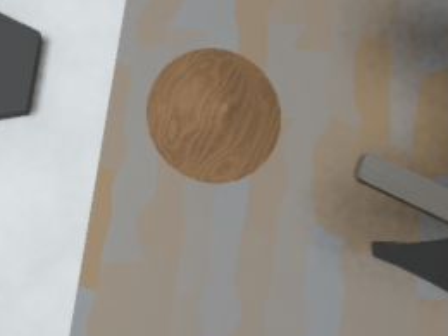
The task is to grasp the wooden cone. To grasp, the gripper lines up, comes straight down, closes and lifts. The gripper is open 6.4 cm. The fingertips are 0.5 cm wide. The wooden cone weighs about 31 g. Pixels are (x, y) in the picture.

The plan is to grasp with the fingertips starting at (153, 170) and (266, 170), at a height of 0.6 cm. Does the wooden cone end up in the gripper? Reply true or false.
false
